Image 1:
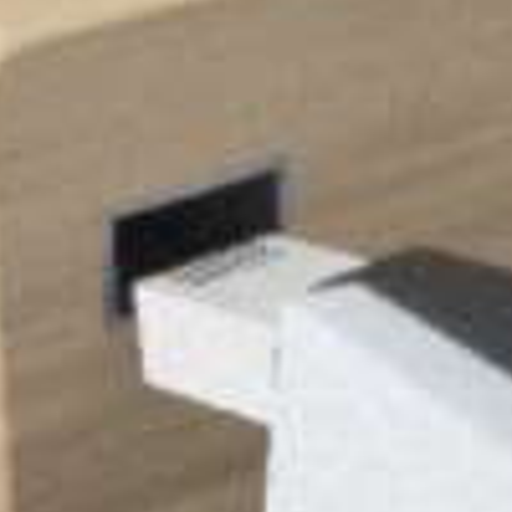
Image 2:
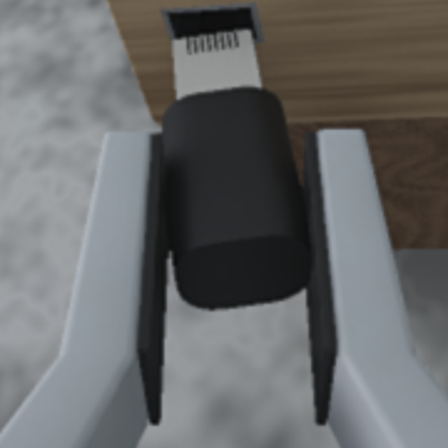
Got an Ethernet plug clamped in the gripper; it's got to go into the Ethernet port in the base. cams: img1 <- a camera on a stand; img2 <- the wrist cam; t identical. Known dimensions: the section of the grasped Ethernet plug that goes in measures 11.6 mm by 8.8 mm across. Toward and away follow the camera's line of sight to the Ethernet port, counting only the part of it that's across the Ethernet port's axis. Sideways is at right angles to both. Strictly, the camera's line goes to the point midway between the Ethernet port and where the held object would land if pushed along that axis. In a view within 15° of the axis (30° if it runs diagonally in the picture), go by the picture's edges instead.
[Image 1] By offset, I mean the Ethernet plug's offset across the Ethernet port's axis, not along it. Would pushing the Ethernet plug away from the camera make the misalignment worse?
Yes
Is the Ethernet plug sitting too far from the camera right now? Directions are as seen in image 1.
Yes
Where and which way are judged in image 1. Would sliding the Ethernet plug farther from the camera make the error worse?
Yes
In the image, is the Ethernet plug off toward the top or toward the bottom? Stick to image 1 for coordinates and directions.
Bottom
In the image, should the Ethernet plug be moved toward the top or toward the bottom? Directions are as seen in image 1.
Top
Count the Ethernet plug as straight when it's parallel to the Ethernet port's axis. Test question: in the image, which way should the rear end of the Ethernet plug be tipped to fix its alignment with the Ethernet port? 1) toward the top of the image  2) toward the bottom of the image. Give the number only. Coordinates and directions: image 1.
2
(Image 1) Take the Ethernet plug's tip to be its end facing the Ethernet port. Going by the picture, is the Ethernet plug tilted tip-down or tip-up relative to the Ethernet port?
tip-down
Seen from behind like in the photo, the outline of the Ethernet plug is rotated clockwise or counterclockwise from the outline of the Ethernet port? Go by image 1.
clockwise
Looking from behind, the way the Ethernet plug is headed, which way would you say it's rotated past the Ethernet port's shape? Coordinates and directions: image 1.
Clockwise.
